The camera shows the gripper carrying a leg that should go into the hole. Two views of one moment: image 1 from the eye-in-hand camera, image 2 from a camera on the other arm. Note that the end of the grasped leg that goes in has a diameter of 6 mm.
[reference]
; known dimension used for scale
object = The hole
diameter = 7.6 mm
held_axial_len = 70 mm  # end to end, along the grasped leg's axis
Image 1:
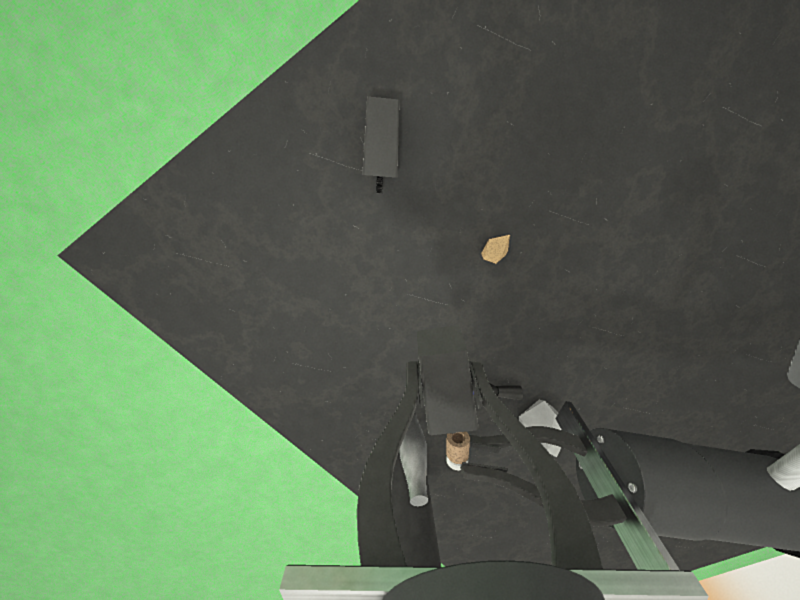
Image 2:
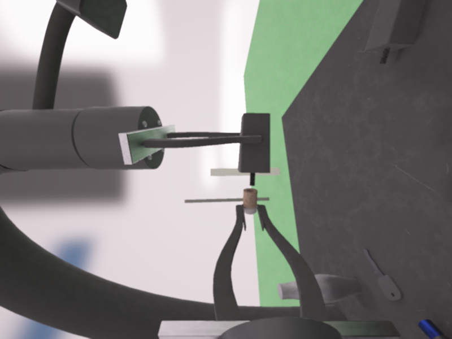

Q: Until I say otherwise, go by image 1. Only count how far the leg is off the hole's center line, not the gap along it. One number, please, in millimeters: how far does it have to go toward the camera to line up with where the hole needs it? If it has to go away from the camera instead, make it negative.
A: +1.6 mm

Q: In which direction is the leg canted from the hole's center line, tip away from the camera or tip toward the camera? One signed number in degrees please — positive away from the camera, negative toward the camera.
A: 0

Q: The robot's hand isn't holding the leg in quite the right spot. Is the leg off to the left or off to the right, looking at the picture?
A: It's off to the left.

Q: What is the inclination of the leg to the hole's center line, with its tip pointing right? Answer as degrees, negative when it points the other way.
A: 7

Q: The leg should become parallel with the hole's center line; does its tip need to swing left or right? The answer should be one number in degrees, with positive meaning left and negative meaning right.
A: 7
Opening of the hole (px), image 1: (458,437)
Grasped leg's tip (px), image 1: (452,430)
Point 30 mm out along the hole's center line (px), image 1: (459,403)
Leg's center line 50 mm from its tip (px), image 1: (444,368)
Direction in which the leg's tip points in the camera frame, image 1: [0.17, 0.88, 0.43]
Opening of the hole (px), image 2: (250,190)
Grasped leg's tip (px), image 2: (252,185)
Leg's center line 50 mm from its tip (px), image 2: (254,136)
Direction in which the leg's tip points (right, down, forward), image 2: [-0.02, 0.99, 0.12]
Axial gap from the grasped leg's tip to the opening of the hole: 4.1 mm
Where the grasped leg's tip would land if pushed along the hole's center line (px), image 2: (252,189)
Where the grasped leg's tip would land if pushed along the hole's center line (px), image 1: (452,434)

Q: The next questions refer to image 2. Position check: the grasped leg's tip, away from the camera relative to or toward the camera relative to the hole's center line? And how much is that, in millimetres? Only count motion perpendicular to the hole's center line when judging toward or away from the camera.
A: Away, 3.7 mm

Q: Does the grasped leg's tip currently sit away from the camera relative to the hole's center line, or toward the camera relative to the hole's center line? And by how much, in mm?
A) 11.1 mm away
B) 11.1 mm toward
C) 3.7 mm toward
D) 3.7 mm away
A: D
